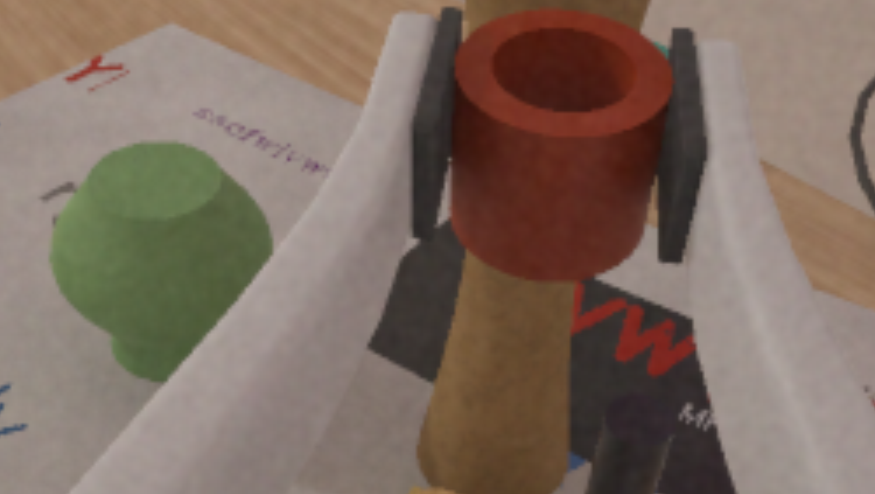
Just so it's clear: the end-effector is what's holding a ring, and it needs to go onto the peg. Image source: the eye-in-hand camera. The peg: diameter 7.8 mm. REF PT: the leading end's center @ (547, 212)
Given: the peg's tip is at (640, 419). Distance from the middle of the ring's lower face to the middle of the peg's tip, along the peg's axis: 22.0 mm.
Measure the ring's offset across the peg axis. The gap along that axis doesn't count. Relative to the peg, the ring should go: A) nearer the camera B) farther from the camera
A
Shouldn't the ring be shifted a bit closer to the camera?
Yes
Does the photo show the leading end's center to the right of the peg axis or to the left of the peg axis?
left
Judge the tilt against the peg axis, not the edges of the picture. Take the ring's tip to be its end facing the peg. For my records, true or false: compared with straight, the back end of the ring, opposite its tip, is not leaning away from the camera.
True
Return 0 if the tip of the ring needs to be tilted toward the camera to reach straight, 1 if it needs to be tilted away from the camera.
0
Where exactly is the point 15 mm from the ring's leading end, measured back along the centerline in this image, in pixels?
(561, 92)
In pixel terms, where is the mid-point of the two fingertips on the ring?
(562, 72)
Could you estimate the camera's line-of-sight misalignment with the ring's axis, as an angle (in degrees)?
47°
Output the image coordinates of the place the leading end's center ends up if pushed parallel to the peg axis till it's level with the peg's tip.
(523, 368)
